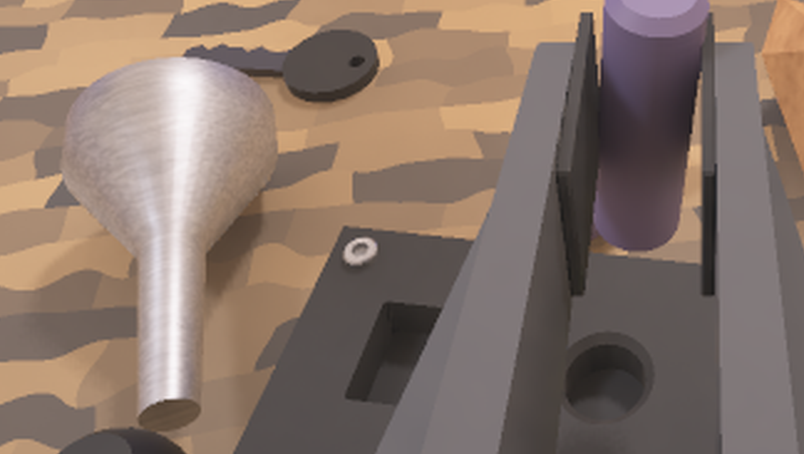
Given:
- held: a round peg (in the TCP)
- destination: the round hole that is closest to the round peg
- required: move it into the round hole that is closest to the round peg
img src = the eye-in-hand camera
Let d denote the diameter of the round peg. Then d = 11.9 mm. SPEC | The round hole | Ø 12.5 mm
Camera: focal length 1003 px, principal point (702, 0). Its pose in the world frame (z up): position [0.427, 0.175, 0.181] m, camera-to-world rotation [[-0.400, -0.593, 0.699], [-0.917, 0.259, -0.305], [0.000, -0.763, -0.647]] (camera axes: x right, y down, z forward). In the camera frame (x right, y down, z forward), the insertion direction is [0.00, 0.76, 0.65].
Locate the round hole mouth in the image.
(604, 376)

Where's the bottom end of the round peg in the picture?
(636, 222)

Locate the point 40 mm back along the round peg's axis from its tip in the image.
(656, 8)

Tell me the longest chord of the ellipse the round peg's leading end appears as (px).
63 px

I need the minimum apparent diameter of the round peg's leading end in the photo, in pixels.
52 px

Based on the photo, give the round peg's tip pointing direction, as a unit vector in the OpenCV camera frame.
[-0.10, 0.75, 0.65]

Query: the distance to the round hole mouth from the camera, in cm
16.4 cm

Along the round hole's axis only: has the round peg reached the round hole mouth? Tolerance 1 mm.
no

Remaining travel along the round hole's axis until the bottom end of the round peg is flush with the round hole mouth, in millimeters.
28.9 mm

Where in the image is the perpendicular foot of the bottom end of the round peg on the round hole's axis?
(591, 264)

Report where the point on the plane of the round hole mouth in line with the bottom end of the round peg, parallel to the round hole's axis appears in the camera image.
(644, 335)

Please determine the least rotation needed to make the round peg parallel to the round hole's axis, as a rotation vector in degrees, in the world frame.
[-5, 3, 0]

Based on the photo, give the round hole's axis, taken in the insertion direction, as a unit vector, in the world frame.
[0.00, 0.00, -1.00]

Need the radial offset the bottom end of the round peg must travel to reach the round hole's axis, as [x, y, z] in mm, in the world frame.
[-4.0, 8.0, 0.0]

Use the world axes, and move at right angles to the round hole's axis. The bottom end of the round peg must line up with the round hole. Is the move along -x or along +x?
-x

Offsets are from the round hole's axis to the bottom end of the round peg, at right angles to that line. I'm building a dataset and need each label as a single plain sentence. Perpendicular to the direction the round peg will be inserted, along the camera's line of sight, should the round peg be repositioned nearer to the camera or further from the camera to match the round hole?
It should be repositioned nearer to the camera.

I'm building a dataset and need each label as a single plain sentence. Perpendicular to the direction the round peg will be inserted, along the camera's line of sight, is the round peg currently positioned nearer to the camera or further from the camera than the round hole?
It is positioned further from the camera.

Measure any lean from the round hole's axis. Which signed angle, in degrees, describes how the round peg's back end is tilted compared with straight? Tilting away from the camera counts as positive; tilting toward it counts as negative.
-2°

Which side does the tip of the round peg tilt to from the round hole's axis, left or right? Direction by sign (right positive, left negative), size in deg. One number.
-6

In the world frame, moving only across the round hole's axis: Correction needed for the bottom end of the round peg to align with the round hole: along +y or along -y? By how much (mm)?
+y, 8.0 mm

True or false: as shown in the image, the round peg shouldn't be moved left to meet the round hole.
False

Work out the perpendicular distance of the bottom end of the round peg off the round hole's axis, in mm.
8.9 mm
